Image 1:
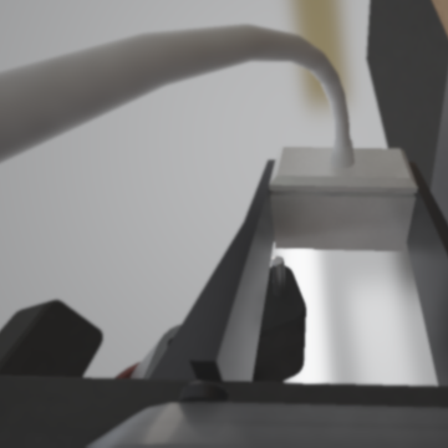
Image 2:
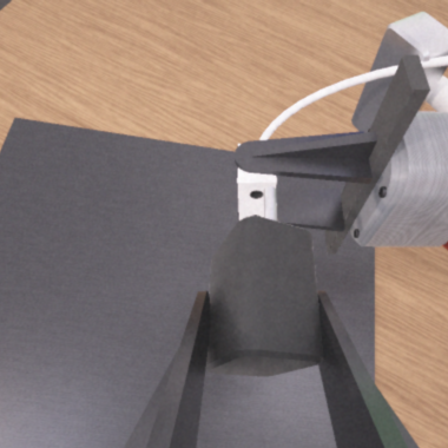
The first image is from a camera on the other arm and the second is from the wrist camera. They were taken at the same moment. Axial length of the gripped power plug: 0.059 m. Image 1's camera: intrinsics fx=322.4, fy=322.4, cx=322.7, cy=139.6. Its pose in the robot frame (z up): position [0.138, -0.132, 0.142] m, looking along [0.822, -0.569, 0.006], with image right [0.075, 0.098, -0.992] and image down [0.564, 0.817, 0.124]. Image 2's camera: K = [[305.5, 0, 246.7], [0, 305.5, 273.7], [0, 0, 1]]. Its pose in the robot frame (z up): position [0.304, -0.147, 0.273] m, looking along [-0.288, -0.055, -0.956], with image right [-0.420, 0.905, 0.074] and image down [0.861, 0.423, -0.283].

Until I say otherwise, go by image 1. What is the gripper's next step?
Swing the gripped power plug's back end 2 degrees to the right, pivoting on its leading end. Turn it 24 degrees anticlockwise, as seen from its back end. Shift the gripped power plug 28.2 mm to the right and 4.4 mm toward the viewer. Then guide it straight in.
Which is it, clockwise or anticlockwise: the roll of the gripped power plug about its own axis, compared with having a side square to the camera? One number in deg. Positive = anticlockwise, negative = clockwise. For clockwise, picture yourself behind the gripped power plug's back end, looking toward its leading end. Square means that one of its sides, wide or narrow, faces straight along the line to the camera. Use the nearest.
-7
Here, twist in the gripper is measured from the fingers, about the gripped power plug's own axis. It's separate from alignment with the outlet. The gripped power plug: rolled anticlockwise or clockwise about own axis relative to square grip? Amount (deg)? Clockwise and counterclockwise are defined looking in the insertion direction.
24 degrees clockwise
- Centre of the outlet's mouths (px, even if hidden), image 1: (339, 228)
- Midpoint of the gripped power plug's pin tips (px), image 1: (250, 268)
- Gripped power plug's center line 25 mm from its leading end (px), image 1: (254, 312)
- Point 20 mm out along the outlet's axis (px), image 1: (336, 272)
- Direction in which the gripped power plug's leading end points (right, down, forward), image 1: [0.05, -0.85, -0.52]
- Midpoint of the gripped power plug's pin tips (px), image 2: (257, 205)
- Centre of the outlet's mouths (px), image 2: (256, 207)
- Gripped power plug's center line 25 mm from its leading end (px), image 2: (258, 264)
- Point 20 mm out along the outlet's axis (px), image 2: (256, 243)
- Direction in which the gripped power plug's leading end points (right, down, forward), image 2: [0.01, -0.90, 0.43]
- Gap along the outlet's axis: 19.7 mm
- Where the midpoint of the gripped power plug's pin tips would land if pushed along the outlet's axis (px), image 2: (257, 164)
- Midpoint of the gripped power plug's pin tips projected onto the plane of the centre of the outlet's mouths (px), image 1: (243, 225)
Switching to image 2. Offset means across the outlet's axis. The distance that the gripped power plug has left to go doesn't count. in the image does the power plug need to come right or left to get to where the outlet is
left
